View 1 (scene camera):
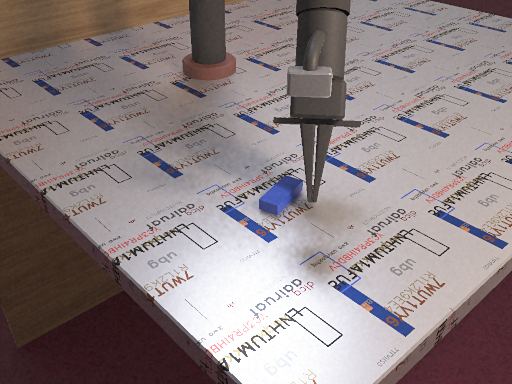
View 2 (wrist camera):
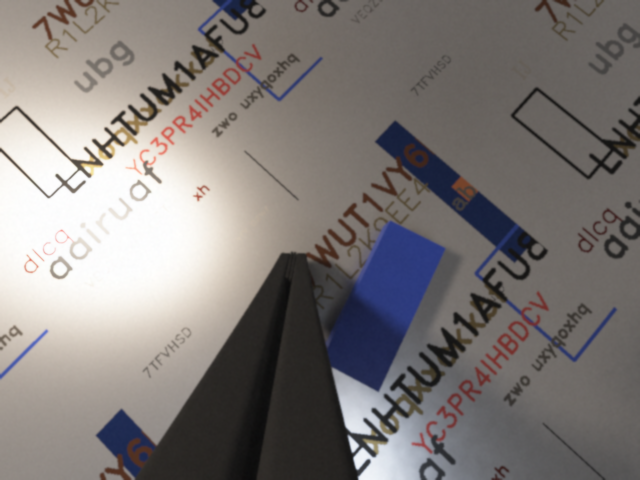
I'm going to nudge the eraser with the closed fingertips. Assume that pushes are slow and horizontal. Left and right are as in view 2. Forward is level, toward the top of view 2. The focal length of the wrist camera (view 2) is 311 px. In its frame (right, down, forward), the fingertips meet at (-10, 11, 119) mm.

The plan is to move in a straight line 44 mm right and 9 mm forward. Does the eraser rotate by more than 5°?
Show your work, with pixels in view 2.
The push goes from (294, 269) to (407, 246).
In view 2, it goes mostly right.
The center of mass is at (381, 302).
The push's line passes above the center of mass.
Pushing right, above the center of mass, turns it clockwise.
Answer: Yes
